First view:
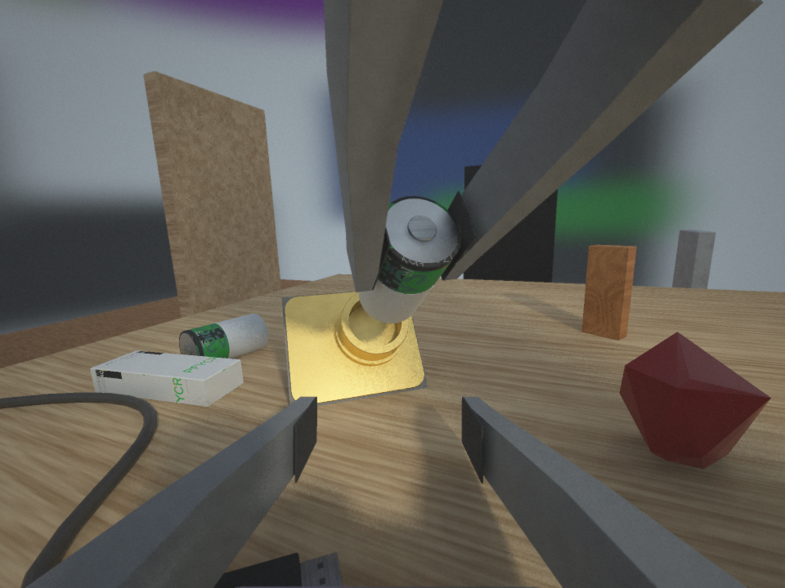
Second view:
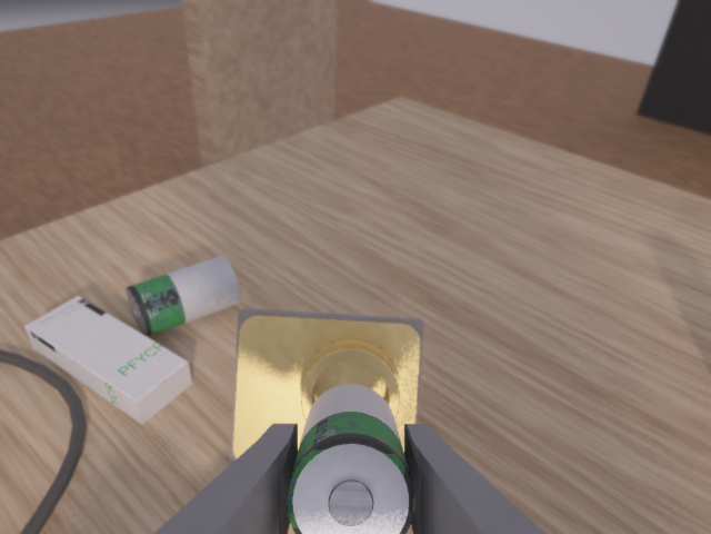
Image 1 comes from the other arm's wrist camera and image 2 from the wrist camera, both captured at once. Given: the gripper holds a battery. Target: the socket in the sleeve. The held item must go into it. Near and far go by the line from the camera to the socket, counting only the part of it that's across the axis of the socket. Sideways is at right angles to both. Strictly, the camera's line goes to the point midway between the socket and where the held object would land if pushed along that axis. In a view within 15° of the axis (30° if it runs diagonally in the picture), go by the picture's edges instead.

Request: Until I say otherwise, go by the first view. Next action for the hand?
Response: It's lined up and straight, so slide it straight in.
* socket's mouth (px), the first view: (375, 320)
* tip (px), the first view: (389, 294)
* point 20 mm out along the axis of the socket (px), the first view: (381, 308)
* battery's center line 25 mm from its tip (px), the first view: (399, 272)
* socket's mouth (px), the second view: (350, 398)
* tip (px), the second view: (350, 428)
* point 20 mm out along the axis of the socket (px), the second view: (350, 411)
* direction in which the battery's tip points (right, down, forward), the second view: [-0.01, -0.01, 1.00]
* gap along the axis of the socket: 41 mm
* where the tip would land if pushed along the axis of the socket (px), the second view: (350, 400)
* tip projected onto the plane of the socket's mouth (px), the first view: (375, 321)
